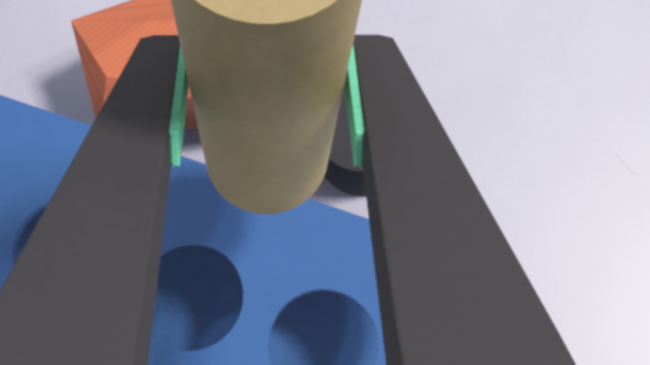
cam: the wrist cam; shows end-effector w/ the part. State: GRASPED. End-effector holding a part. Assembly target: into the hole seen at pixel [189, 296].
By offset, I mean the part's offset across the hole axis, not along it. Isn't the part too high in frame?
Yes
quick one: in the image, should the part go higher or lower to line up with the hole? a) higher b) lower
b
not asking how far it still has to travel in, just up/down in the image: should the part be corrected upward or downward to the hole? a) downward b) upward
a
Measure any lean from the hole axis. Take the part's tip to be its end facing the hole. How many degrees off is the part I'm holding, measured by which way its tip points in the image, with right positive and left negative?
-5°
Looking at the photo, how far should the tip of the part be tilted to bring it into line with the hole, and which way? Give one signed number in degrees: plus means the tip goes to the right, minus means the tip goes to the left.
5°
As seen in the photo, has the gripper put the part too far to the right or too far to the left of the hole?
It has put it too far to the right.
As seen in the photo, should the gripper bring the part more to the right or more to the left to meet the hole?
It should bring it more to the left.
